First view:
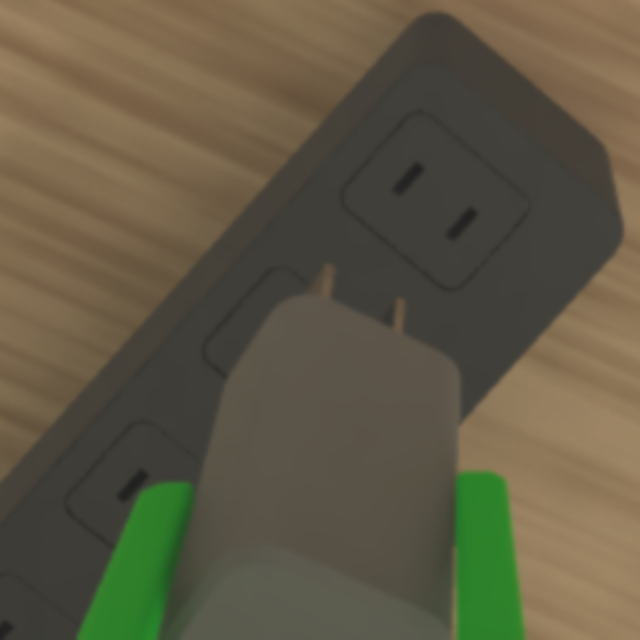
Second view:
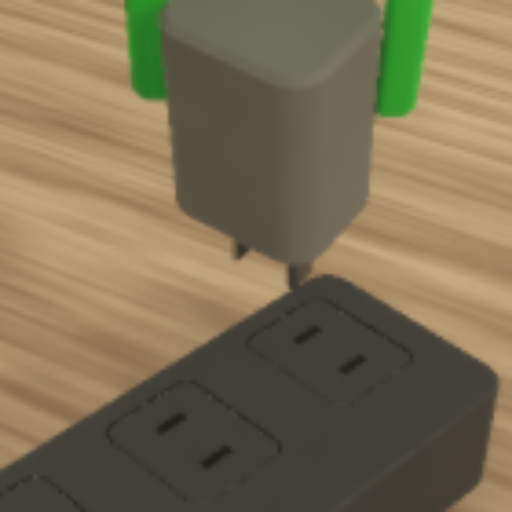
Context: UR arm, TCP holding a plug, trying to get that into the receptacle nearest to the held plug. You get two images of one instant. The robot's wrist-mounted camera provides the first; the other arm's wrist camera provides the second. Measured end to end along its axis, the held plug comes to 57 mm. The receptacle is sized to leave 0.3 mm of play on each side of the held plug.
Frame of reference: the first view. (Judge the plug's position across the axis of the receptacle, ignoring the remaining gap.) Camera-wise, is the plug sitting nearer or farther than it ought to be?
farther
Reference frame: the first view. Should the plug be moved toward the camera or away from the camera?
toward the camera
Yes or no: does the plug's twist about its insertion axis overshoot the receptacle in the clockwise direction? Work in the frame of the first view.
No
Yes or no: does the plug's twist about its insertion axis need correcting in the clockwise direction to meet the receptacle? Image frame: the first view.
Yes
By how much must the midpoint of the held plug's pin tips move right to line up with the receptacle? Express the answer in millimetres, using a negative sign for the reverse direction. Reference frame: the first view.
10.9
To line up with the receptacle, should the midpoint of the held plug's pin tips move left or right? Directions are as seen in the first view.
right
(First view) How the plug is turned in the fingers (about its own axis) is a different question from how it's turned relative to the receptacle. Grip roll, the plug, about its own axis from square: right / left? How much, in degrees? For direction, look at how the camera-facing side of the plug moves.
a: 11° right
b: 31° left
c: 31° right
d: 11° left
c
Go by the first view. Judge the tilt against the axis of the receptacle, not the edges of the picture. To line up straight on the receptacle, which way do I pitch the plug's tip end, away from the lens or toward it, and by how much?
Away from the lens, 11°
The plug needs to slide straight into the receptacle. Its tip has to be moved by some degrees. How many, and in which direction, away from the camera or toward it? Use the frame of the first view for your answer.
11 degrees, away from the camera.
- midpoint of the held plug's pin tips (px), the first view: (356, 294)
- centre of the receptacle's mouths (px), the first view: (435, 201)
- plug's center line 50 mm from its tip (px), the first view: (310, 607)
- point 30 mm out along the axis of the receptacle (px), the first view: (426, 299)
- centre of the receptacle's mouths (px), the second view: (329, 349)
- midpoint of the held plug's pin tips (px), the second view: (272, 265)
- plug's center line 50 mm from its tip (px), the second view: (270, 45)
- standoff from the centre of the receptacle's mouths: 22.7 mm
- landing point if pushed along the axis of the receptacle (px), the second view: (271, 357)
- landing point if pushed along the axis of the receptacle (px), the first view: (370, 220)
